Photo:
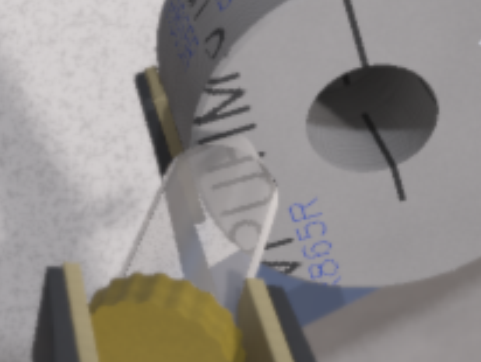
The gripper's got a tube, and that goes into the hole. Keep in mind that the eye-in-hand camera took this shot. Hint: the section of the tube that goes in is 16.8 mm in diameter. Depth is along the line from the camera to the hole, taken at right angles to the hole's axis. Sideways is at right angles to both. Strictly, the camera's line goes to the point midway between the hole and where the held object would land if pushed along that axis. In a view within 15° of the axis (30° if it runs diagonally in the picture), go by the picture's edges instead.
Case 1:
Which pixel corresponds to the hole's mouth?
[371, 119]

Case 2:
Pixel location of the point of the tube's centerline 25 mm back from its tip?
[206, 226]

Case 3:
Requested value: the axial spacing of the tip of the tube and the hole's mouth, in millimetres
2.0

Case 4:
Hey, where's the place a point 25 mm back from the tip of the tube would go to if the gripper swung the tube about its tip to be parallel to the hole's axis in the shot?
[273, 237]

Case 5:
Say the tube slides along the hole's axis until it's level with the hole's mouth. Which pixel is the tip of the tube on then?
[235, 140]

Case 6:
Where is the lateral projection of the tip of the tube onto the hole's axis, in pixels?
[375, 126]

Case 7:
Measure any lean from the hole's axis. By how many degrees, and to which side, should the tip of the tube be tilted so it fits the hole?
18° to the left

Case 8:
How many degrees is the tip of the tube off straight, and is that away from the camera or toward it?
12°, away from the camera

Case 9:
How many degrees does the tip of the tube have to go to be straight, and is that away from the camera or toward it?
12°, toward the camera
